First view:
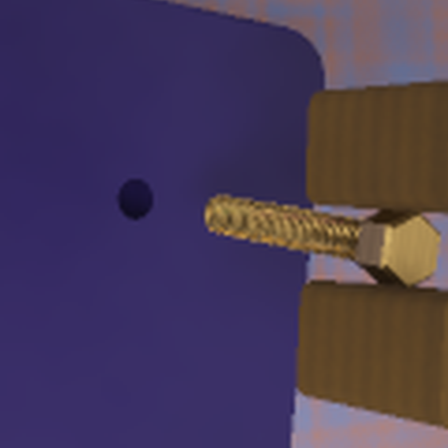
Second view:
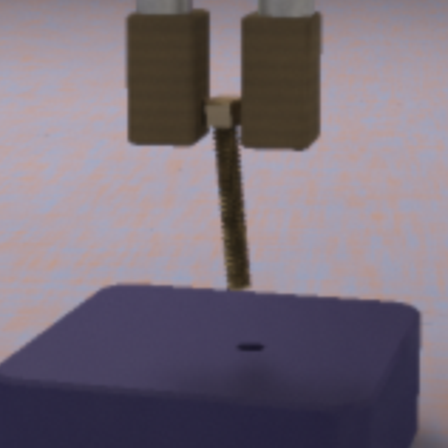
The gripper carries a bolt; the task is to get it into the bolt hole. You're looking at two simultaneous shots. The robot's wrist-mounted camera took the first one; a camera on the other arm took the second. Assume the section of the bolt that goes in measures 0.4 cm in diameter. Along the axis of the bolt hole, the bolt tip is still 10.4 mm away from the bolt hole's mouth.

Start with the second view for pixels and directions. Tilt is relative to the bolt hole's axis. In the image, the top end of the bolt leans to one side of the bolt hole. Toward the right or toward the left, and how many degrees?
Toward the left, 5°
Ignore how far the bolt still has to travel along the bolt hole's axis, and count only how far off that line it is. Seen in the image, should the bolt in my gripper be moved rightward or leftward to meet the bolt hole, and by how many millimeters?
Rightward, 1.8 mm
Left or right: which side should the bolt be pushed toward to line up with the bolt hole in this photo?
right
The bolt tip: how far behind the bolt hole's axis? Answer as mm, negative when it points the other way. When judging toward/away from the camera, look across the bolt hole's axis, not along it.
-3.6
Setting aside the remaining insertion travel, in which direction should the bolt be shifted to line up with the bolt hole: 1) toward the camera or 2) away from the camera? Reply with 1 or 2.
2
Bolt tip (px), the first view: (218, 213)
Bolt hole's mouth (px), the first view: (135, 199)
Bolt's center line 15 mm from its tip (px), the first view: (311, 231)
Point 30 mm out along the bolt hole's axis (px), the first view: (306, 204)
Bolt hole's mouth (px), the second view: (250, 347)
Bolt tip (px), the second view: (239, 287)
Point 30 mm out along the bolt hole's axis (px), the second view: (251, 155)
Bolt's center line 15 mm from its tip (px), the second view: (230, 190)
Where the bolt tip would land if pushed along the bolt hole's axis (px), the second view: (239, 354)
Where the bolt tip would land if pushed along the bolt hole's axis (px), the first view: (164, 211)
